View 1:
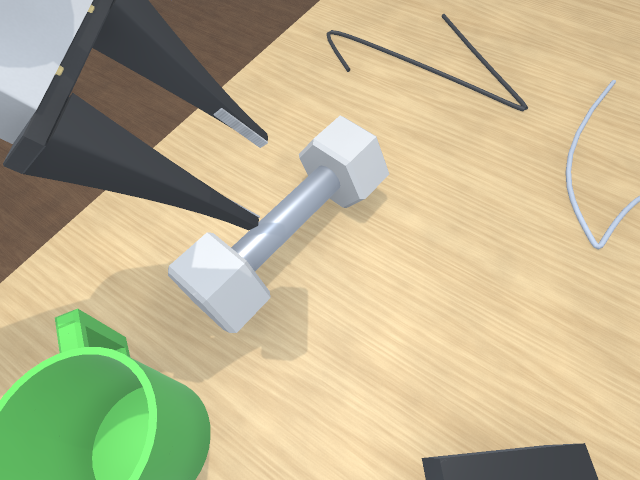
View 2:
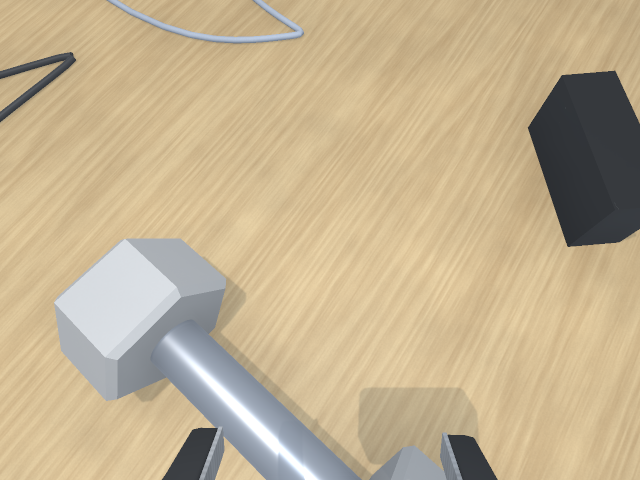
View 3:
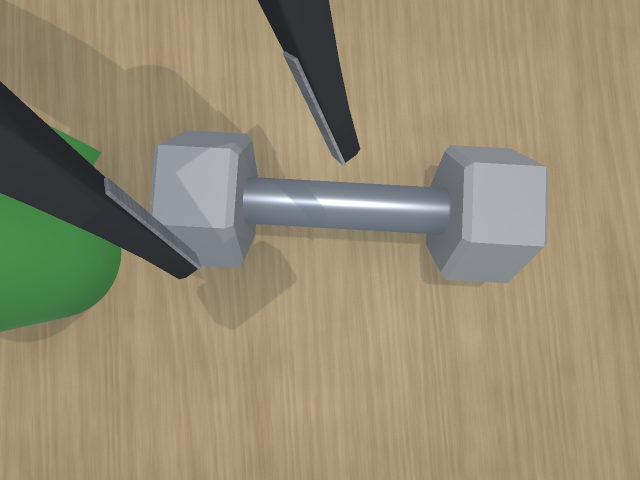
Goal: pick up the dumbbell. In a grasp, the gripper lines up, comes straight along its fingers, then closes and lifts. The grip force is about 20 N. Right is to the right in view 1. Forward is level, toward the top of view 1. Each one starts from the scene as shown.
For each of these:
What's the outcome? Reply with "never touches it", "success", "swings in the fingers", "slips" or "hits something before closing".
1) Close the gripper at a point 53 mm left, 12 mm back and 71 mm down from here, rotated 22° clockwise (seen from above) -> slips
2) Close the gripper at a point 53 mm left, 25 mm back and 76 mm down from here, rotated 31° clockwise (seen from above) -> hits something before closing
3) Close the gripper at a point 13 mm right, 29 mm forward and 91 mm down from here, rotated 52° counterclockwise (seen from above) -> success
